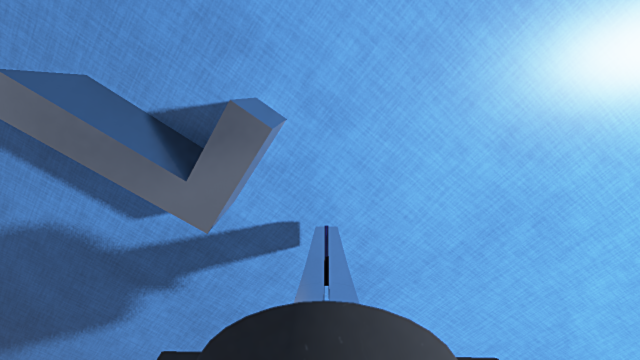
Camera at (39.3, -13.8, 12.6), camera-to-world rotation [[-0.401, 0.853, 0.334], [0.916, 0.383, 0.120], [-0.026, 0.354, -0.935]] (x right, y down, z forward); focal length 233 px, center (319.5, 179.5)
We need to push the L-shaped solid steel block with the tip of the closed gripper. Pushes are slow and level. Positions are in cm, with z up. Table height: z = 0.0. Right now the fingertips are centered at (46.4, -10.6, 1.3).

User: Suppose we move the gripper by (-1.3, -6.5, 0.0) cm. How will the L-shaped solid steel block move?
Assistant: It slides along with almost no turn.

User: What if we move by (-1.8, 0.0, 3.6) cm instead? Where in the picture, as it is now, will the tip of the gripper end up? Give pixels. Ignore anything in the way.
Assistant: (344, 257)

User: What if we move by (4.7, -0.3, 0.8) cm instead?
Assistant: (290, 305)
